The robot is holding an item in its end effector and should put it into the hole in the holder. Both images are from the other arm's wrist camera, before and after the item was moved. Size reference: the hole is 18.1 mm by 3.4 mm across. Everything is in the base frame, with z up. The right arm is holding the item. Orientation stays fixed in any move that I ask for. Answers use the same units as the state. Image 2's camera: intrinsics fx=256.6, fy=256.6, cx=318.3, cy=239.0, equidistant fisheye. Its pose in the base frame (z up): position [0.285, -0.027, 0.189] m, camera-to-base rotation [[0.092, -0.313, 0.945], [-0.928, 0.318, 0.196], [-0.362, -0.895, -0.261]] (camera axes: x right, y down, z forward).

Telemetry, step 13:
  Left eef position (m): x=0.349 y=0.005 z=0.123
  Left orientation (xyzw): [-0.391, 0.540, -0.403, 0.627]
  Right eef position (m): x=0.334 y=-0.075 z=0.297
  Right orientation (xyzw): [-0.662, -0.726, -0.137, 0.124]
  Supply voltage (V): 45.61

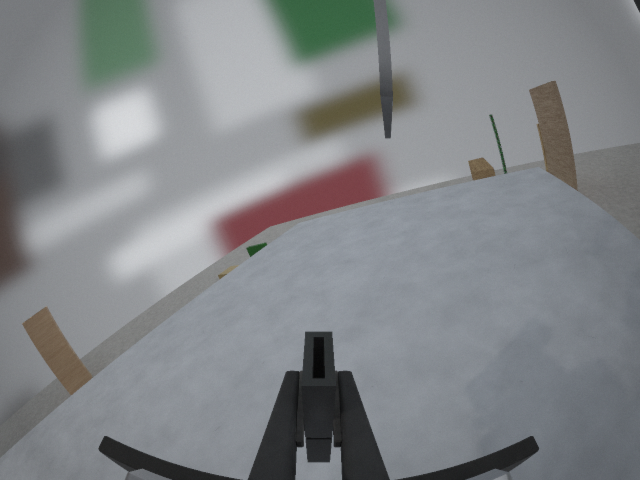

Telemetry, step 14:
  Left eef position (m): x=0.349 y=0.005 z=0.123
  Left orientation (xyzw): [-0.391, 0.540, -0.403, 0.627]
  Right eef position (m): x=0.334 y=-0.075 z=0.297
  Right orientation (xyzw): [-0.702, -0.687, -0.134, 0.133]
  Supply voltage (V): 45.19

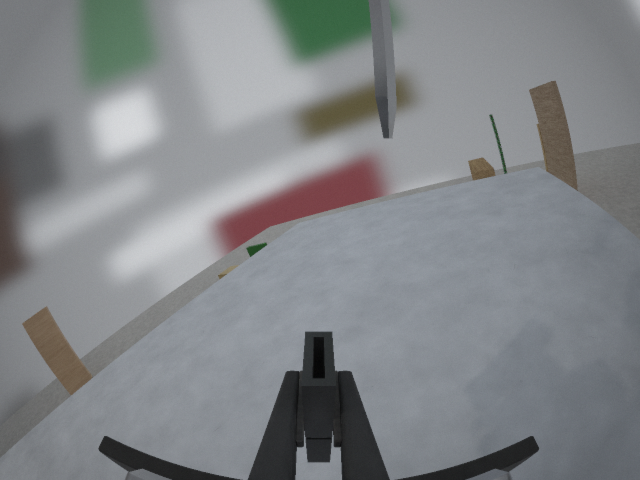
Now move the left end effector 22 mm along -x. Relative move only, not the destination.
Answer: x=-0.022 y=0.000 z=0.000
